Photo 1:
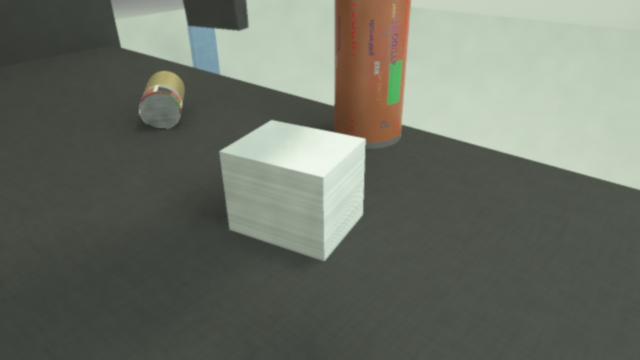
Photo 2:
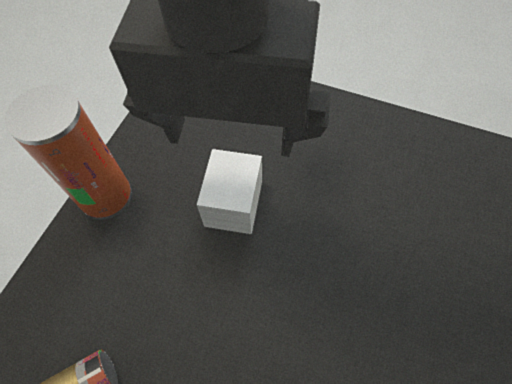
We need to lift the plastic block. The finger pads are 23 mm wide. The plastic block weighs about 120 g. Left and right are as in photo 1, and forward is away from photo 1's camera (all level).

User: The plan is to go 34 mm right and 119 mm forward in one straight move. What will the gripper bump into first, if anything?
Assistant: The can
